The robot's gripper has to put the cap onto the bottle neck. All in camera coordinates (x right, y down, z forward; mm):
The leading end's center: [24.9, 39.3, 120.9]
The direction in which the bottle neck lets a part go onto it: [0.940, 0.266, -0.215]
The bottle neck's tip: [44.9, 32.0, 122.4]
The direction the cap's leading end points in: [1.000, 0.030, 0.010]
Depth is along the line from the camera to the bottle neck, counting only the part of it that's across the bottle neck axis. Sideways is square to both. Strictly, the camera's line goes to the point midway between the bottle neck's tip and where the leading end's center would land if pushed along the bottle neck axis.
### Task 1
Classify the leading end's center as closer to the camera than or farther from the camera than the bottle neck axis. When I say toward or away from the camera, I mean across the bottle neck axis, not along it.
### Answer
closer

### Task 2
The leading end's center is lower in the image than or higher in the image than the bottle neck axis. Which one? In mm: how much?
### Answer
lower, 13.3 mm

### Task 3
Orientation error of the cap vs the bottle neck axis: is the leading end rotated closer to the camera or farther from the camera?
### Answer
farther

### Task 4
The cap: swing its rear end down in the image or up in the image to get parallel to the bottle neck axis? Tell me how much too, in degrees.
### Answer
up, 16°
